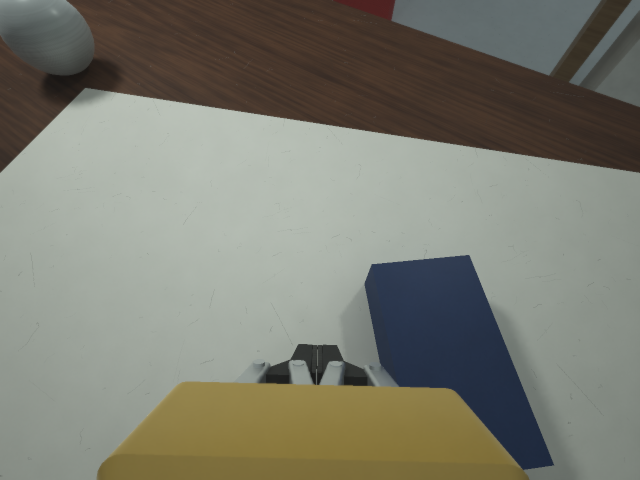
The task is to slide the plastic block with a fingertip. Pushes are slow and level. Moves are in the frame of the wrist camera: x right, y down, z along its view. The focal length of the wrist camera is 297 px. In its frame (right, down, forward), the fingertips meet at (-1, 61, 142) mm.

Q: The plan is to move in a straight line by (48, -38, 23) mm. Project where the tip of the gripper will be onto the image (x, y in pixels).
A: (404, 280)

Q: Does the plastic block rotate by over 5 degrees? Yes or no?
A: Yes

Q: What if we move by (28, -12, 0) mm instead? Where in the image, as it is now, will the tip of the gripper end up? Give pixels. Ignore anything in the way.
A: (374, 343)

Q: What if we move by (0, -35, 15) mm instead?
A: (317, 289)
